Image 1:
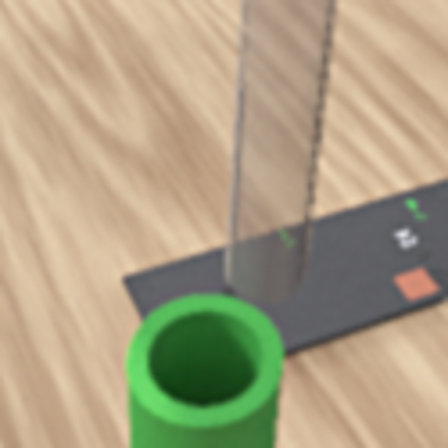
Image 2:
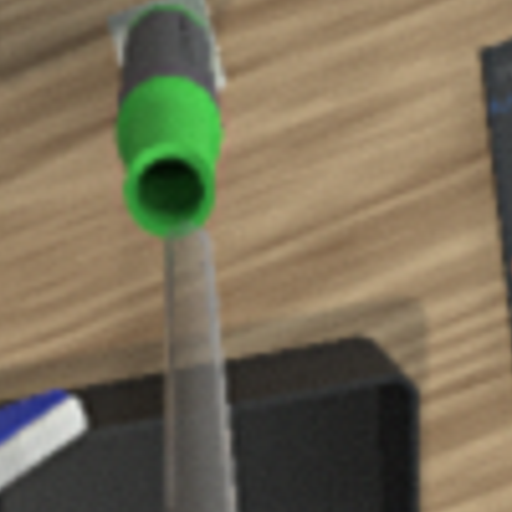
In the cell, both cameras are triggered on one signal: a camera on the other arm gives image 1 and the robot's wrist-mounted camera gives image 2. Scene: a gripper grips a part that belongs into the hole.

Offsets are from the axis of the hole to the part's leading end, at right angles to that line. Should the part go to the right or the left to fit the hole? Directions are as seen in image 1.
It should go to the left.

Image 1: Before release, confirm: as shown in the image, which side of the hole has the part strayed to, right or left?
Right

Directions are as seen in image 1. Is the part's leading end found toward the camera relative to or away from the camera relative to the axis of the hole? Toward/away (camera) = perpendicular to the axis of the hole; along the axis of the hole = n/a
away

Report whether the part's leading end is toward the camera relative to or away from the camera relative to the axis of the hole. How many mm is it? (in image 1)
away, 4.1 mm
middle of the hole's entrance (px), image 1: [205, 357]
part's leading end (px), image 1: [266, 270]
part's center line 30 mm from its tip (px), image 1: [283, 68]
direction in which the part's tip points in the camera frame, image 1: [-0.12, 0.77, 0.62]
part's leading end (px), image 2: [187, 247]
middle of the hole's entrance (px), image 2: [170, 192]
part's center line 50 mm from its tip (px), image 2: [193, 365]
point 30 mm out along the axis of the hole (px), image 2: [171, 248]
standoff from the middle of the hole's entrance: 10.4 mm
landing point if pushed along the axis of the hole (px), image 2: [186, 228]
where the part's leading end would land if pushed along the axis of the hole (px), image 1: [262, 328]

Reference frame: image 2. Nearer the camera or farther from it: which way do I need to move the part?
Nearer the camera.

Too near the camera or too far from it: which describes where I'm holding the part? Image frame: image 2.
Too far from it.
